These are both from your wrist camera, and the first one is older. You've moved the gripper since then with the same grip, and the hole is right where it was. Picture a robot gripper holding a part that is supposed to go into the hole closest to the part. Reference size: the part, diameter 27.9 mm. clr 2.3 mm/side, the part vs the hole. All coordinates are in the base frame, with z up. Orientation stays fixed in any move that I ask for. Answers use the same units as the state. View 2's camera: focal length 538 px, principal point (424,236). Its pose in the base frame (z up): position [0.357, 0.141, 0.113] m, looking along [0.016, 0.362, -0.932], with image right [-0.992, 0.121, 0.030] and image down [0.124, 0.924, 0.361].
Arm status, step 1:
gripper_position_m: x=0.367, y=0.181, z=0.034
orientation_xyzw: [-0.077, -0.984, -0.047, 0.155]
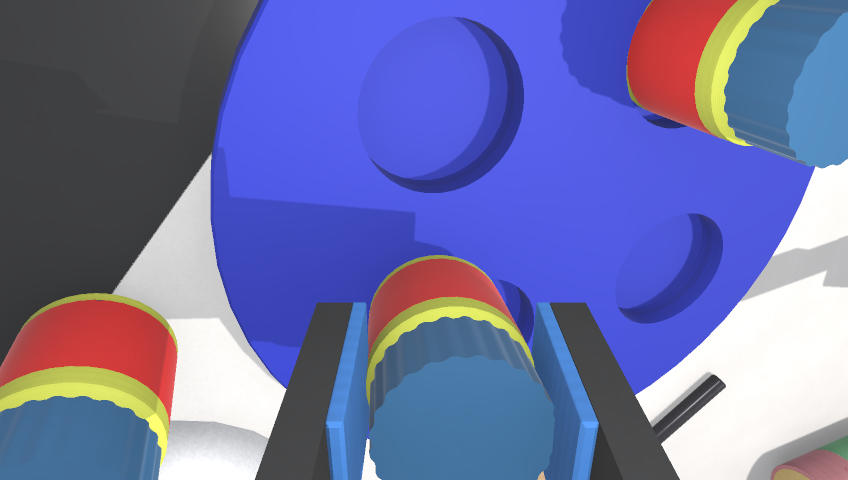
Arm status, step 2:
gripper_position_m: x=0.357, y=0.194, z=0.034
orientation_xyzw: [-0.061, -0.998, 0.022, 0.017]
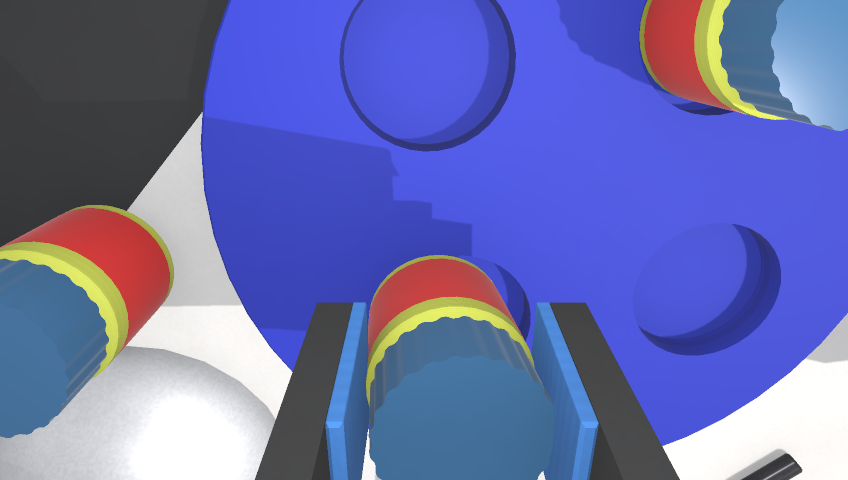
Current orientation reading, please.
[-0.061, -0.998, 0.022, 0.017]

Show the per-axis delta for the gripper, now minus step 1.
x=-0.010, y=0.013, z=0.000

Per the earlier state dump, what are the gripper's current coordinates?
x=0.357, y=0.194, z=0.034
